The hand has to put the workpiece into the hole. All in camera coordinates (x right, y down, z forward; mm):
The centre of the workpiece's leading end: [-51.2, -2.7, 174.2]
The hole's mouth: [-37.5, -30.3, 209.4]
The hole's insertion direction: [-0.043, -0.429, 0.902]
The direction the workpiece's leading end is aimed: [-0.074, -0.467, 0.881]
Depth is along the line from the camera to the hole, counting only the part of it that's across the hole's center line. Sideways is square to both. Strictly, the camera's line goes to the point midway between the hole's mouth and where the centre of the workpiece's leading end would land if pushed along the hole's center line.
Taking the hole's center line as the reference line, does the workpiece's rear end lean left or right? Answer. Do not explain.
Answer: right

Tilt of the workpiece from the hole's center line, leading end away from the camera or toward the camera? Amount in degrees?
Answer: 1.3 degrees toward

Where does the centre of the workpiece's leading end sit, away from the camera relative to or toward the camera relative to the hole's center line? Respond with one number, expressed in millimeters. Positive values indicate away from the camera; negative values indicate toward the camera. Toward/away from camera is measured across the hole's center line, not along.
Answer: 16.0

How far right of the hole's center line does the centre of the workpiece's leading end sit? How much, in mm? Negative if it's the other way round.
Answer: -9.0
